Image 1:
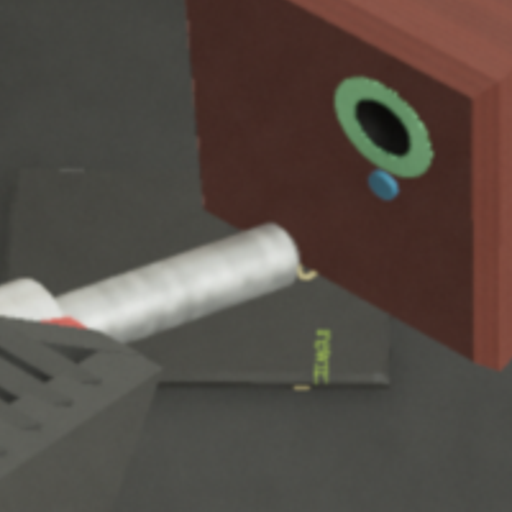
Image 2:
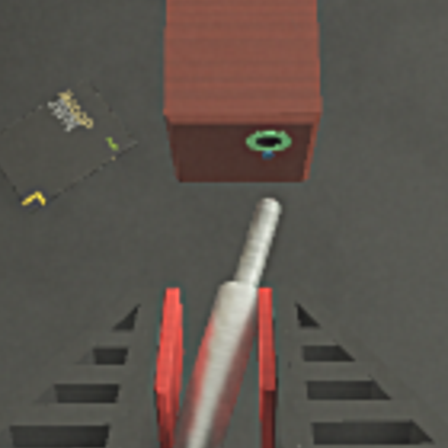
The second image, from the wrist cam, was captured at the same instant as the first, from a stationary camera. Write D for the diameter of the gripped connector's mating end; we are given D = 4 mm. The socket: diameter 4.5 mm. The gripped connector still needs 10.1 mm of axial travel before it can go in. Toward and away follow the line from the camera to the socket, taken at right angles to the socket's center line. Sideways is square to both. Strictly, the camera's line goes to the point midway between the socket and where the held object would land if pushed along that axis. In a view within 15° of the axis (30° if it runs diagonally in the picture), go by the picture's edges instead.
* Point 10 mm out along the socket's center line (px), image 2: (269, 197)
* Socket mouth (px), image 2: (268, 141)
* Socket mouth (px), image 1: (383, 127)
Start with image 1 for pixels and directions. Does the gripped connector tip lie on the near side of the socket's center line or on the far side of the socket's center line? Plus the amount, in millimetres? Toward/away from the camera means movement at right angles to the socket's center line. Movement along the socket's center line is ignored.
Far side, 2.1 mm
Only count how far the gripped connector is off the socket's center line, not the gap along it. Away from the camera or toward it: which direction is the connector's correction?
Toward the camera.
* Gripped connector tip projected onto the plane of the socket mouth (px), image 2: (268, 147)
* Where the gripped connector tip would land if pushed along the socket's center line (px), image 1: (385, 155)
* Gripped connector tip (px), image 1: (285, 252)
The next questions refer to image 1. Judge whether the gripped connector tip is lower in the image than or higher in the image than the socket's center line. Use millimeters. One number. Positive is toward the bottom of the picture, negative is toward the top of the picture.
1.3
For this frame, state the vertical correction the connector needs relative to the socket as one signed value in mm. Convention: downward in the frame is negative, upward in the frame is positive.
+1.3 mm
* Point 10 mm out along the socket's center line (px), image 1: (283, 223)
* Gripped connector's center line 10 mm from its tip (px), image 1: (151, 299)
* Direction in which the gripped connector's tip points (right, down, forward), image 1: [0.75, -0.34, 0.57]
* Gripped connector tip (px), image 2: (269, 203)
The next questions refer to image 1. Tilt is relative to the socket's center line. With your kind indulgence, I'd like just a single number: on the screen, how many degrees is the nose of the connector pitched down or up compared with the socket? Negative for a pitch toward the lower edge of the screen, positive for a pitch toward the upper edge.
-20.5°
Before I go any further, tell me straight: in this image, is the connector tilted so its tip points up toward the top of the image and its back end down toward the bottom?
No
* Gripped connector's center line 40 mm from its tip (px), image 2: (202, 426)
